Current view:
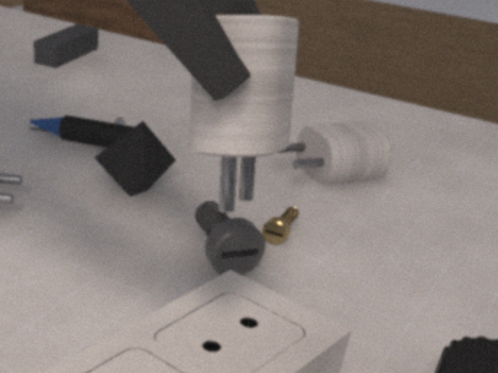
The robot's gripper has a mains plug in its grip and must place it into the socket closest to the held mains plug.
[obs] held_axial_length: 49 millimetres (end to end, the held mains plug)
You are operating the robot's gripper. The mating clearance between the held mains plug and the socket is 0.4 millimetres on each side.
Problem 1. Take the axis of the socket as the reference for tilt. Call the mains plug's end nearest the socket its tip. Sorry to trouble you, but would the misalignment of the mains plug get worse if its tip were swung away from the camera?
No
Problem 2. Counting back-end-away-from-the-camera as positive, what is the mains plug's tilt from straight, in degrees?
15 degrees
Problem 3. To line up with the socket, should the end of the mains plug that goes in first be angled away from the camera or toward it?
away
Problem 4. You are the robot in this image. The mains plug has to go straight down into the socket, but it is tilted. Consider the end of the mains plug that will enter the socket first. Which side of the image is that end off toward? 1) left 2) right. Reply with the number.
2
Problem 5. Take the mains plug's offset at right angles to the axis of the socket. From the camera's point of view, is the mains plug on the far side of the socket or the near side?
The far side
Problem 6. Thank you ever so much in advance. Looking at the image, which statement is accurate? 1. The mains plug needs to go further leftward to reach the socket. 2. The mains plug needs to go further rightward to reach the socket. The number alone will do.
2
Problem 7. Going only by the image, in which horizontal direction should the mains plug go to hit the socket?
Rightward
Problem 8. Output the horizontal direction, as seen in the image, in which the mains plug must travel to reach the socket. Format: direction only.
right
